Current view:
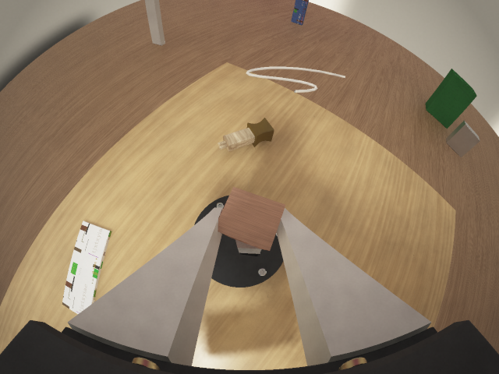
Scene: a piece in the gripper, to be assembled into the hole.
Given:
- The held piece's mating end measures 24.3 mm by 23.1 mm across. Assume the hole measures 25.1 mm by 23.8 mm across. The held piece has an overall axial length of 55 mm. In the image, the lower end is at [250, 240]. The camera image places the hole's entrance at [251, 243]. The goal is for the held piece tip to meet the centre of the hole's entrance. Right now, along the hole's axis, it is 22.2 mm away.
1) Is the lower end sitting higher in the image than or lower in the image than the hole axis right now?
lower
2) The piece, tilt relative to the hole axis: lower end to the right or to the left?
right
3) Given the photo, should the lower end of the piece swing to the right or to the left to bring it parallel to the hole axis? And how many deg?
left, 4.8°
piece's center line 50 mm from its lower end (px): [250, 220]
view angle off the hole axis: 12.2°
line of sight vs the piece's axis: 11.9°
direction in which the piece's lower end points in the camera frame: [0.00, 0.45, 0.89]
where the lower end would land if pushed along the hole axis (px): [247, 245]
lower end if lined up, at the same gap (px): [253, 237]
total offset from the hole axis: 3 mm
